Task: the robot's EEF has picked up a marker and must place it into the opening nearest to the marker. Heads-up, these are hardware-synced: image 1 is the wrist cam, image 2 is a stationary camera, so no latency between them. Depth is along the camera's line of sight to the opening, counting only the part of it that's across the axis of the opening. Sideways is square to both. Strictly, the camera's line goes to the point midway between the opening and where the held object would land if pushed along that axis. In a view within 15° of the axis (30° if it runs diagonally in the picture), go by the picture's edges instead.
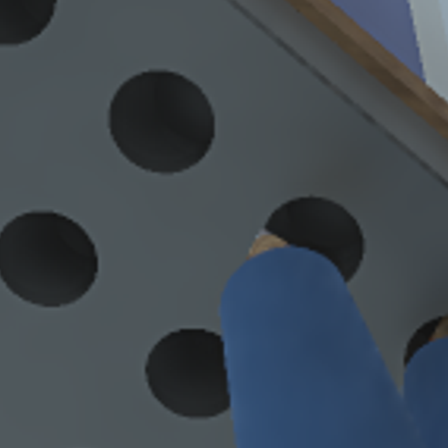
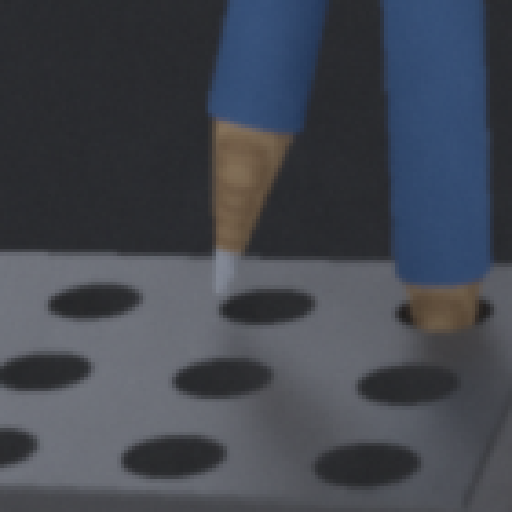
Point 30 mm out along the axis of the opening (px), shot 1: (279, 318)
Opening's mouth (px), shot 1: (312, 245)
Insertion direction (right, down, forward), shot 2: [0.08, 0.86, 0.50]
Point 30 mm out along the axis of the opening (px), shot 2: (256, 147)
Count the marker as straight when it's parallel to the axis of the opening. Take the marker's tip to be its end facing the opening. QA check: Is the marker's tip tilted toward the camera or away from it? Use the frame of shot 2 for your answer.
The tip is tilted 8° toward the camera.
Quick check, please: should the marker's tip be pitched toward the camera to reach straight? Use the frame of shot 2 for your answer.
No
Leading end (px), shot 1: (263, 234)
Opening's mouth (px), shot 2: (267, 306)
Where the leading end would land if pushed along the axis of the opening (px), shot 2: (221, 310)
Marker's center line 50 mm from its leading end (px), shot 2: (275, 15)
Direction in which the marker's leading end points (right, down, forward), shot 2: [-0.19, 0.91, 0.37]
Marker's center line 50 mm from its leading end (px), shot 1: (303, 368)
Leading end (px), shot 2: (220, 292)
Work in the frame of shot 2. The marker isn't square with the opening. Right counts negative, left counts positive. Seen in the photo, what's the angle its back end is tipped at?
-15°
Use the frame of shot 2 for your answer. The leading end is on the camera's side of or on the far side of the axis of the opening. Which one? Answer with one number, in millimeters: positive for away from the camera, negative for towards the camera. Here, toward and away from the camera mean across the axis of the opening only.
-0.5
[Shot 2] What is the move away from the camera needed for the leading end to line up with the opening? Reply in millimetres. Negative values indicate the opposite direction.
0.5
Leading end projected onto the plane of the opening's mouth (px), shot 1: (267, 227)
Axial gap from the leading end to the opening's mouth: 3.6 mm
